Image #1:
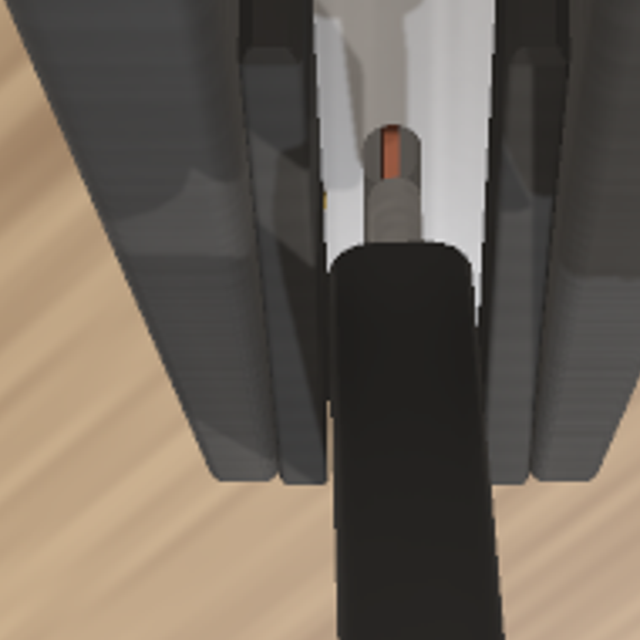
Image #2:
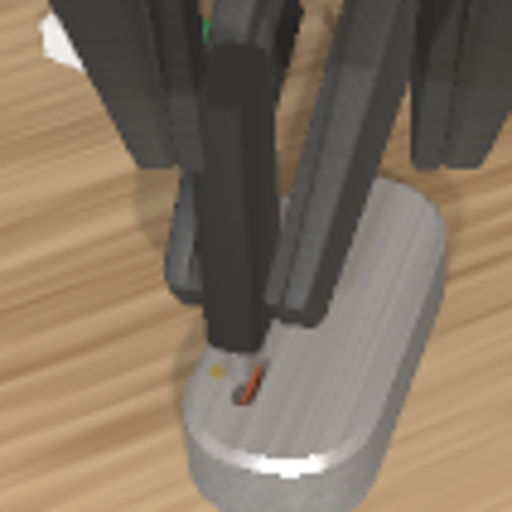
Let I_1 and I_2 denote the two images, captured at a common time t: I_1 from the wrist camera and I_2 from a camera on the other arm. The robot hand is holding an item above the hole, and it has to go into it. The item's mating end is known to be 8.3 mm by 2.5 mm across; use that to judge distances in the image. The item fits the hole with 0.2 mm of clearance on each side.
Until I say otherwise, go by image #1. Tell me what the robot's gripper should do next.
It's lined up and straight, so slide it straight in.
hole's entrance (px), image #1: [392, 196]
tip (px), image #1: [394, 242]
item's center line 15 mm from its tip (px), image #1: [406, 441]
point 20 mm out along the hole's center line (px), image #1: [407, 458]
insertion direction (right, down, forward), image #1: [-0.04, -0.67, 0.74]
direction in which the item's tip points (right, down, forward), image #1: [-0.04, -0.67, 0.74]
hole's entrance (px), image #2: [250, 380]
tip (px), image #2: [248, 360]
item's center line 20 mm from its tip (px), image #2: [239, 240]
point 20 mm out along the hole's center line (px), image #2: [242, 261]
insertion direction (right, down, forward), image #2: [0.03, 0.74, 0.67]
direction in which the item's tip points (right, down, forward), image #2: [0.03, 0.74, 0.67]
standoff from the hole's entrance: 3.6 mm
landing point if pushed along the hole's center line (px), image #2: [250, 381]
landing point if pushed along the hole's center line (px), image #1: [392, 199]
